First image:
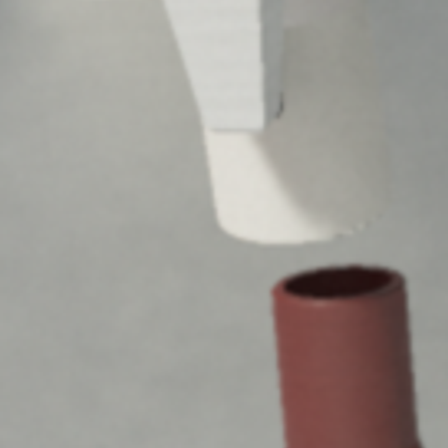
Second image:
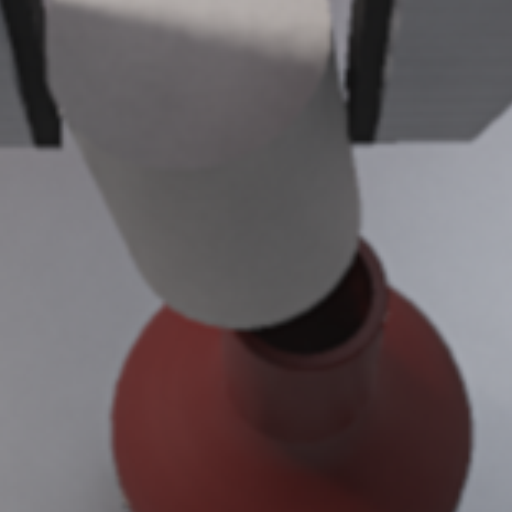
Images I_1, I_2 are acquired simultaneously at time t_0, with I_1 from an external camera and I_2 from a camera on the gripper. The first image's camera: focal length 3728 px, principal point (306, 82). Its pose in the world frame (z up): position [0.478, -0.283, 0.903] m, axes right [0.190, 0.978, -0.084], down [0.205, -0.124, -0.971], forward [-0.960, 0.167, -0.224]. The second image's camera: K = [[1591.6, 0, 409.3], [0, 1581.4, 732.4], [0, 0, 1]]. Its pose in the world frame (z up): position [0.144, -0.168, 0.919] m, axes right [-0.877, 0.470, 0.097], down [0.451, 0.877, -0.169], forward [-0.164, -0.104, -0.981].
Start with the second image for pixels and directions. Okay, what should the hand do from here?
Swing the held object's tail end 8.8° right, pivoting on its bottom. Shift the held object 5 mm right and 1 mm towards the camera. Then slide it straight on.
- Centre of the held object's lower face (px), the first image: (306, 207)
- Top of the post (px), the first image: (338, 282)
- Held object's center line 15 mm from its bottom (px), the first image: (286, 71)
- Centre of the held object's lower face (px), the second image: (244, 219)
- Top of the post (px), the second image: (304, 289)
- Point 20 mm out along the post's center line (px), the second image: (313, 163)
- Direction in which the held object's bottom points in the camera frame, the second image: [0.06, 0.18, 0.98]
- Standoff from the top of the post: 9 mm
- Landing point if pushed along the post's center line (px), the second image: (245, 274)
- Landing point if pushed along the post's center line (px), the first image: (314, 296)
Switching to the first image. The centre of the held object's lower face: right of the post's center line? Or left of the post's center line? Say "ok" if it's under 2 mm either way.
Left
